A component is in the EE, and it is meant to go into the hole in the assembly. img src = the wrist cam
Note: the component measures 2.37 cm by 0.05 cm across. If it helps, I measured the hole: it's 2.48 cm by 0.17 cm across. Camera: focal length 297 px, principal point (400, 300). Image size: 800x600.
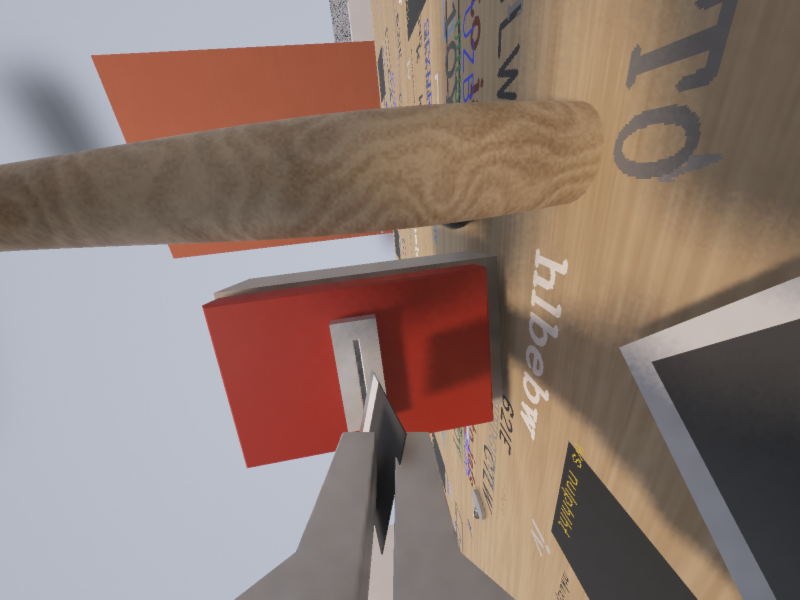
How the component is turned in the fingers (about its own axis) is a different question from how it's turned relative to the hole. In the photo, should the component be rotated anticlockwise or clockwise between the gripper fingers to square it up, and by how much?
It should be rotated 11° anticlockwise between the fingers.
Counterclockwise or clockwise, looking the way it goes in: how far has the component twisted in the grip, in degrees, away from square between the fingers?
clockwise, 11 degrees
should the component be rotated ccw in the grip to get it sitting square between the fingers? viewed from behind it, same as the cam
yes
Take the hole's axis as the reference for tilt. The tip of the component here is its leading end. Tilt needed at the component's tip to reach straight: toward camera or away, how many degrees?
Toward, 5°
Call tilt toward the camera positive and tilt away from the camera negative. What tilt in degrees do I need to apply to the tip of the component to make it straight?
+5°
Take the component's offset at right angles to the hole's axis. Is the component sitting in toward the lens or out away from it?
out
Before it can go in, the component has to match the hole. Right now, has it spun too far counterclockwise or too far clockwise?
clockwise
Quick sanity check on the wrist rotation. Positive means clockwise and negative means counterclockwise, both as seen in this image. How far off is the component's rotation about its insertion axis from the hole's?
19°
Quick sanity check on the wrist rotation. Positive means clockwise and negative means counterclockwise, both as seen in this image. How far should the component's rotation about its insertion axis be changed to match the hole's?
-19°
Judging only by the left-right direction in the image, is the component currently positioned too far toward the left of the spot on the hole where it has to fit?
No
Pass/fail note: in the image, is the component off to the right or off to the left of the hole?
Off to the right
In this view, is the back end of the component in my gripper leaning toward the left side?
No
